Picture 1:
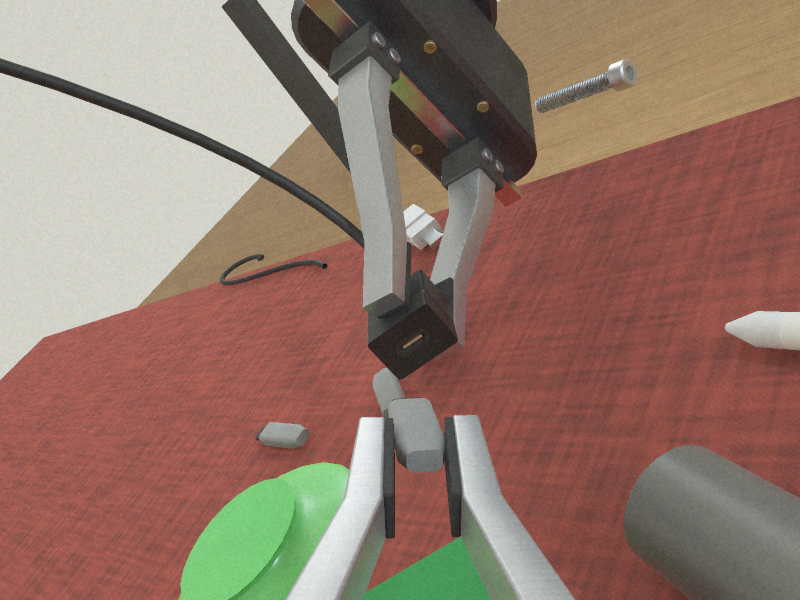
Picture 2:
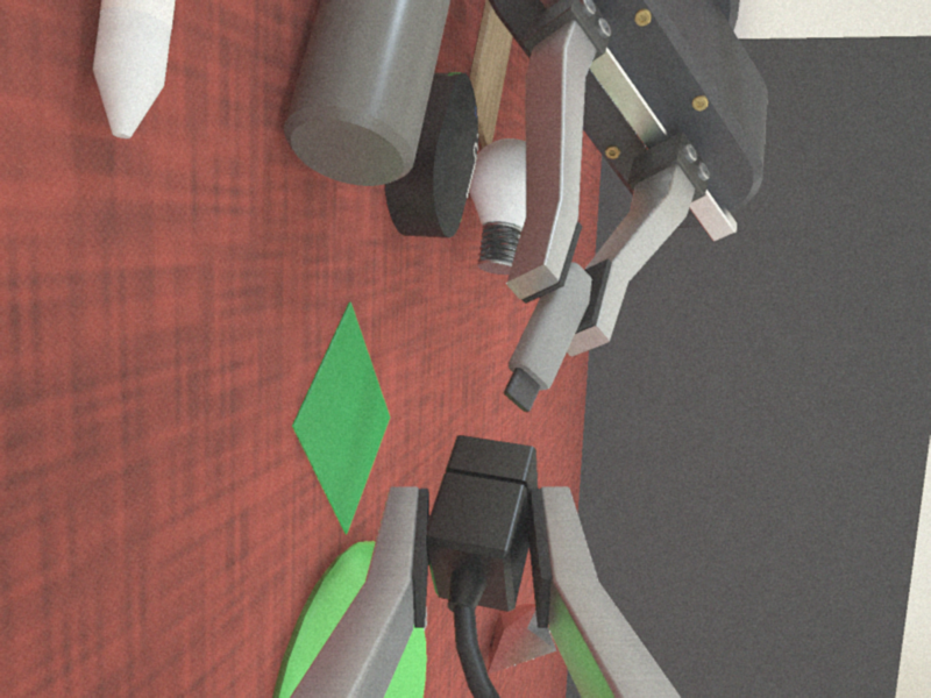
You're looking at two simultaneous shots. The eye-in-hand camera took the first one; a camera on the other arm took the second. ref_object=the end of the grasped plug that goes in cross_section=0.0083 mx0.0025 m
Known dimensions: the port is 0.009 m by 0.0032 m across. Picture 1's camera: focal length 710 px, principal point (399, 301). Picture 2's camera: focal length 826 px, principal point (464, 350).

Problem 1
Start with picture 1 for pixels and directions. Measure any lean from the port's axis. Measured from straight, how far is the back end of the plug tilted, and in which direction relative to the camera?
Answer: 16.5°, toward the camera

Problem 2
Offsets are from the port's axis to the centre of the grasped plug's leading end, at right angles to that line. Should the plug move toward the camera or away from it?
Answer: toward

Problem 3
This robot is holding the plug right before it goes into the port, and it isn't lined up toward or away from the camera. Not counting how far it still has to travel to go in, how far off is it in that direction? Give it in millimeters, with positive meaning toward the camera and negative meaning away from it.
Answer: -4.0 mm

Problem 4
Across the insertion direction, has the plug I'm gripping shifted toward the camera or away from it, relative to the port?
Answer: It has shifted away from the camera.

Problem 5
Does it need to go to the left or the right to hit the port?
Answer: right

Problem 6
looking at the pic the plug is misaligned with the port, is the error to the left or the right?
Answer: to the left

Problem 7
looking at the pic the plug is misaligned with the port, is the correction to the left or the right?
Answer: to the right

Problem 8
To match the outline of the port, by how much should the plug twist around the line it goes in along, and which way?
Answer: Anticlockwise, 36.9°.

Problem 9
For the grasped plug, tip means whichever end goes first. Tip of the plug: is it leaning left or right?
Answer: Left.
